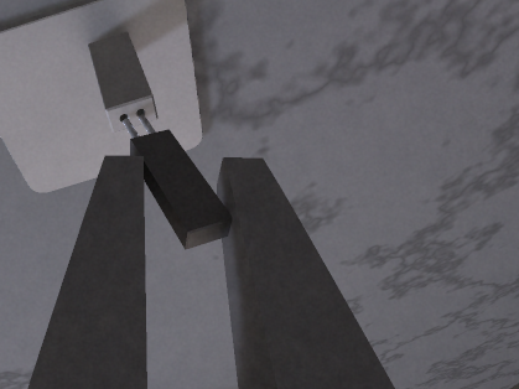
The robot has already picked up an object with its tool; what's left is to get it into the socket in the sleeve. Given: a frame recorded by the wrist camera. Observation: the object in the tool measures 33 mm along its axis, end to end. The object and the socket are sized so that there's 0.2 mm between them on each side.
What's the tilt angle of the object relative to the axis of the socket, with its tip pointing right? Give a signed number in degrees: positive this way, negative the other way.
-10
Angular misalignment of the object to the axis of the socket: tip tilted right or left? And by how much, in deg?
Left, 10°
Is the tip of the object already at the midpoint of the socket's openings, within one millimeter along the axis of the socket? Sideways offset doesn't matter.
Yes
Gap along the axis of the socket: 0.6 mm
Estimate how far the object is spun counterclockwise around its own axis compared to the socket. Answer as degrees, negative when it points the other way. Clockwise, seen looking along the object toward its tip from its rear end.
-13
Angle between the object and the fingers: 22°
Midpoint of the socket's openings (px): [132, 115]
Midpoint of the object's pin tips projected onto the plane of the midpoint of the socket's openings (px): [133, 117]
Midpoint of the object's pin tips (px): [133, 119]
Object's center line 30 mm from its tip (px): [202, 223]
